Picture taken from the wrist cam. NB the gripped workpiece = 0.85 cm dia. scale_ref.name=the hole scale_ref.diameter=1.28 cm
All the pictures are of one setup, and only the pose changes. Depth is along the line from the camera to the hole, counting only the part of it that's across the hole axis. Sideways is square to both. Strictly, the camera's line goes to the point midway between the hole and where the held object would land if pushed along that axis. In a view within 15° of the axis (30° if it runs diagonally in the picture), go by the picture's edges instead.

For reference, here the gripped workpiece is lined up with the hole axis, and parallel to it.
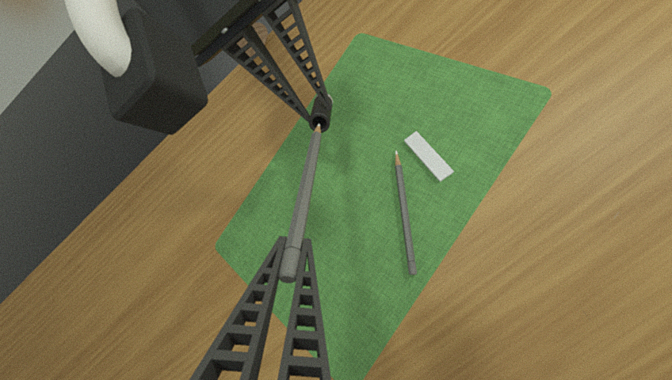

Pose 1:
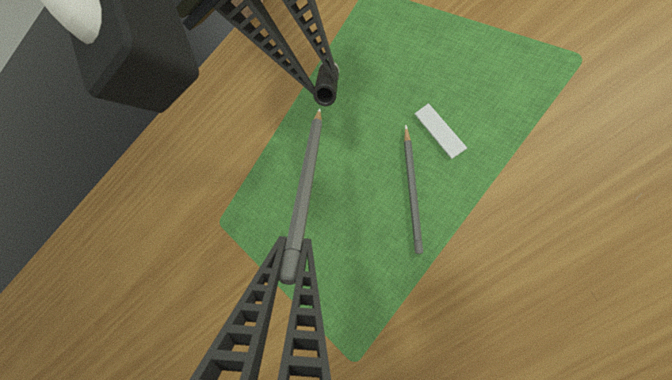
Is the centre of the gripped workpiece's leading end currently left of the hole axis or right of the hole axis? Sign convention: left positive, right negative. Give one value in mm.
2

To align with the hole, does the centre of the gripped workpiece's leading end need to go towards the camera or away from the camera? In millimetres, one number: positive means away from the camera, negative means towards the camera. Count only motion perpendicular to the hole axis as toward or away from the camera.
-11

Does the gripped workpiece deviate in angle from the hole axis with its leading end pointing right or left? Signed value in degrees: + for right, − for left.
0.0

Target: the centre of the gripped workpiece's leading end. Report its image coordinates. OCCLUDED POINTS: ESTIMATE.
(319, 109)

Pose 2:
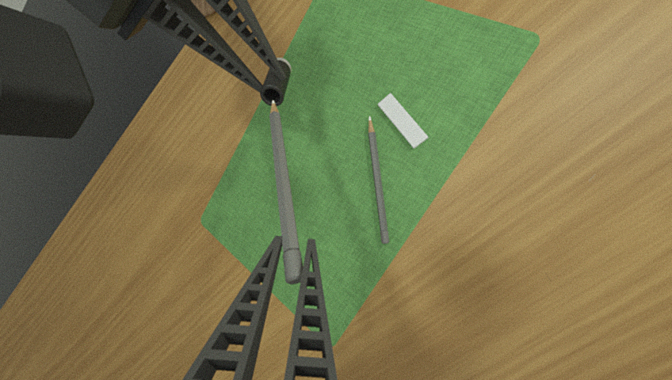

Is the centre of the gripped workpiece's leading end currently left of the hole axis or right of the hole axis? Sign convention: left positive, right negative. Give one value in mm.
-2

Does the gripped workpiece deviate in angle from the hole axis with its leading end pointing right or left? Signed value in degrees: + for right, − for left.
-12.7

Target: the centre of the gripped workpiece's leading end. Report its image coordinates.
(273, 101)

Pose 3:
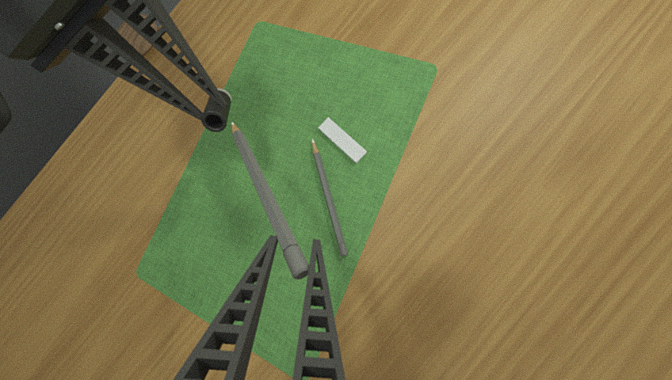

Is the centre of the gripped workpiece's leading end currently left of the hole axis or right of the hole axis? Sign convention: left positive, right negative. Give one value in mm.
-13

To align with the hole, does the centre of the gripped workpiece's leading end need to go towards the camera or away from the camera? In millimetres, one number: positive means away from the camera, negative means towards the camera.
9

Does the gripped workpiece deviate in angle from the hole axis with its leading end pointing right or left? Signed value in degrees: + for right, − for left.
-15.3

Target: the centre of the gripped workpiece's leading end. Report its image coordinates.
(232, 122)

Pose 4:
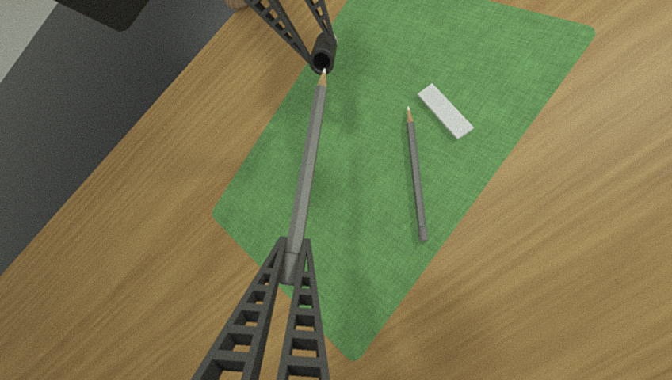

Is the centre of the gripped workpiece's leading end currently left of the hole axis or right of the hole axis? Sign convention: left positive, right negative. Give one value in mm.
-3

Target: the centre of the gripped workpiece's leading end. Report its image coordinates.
(324, 69)

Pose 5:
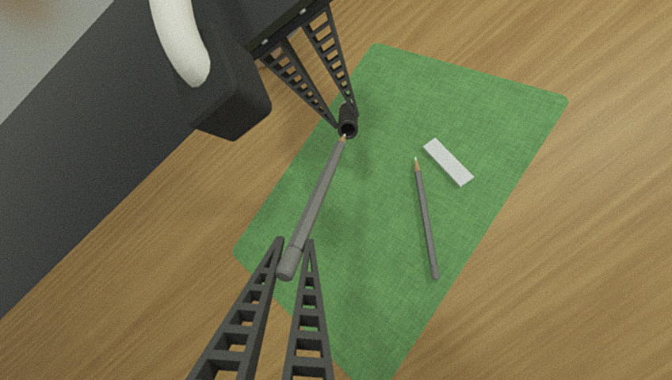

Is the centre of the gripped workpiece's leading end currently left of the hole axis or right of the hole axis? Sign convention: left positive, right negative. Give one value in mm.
3

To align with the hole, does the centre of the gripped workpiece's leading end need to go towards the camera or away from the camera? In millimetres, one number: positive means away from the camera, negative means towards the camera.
-1

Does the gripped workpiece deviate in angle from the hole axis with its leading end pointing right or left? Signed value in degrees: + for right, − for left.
9.9

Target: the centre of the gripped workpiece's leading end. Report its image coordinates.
(344, 134)

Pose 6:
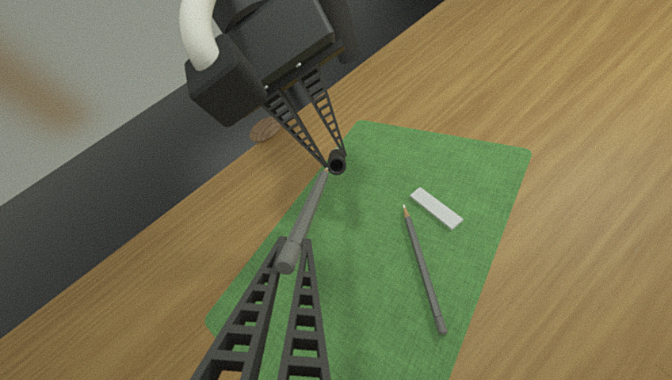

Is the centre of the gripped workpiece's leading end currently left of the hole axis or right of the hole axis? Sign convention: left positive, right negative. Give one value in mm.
9

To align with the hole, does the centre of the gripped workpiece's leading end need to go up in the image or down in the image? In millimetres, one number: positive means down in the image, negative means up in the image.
-2

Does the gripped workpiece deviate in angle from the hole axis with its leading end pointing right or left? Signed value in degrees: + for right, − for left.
4.5

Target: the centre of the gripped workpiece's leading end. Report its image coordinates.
(327, 168)
